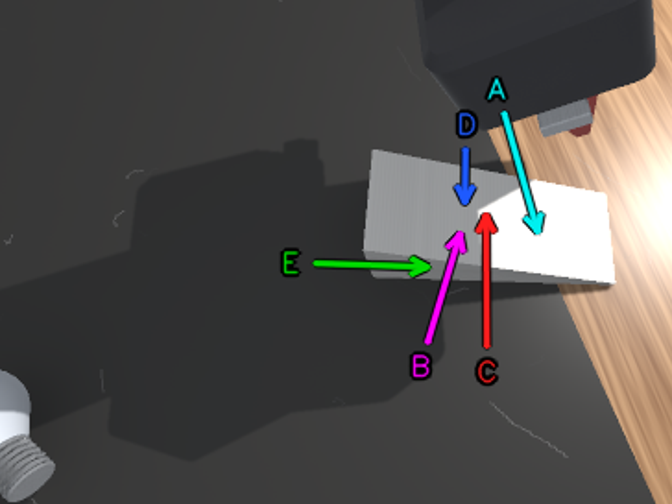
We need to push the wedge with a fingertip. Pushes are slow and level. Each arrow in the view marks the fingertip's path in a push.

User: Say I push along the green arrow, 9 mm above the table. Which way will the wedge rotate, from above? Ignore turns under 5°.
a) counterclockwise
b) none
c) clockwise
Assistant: a
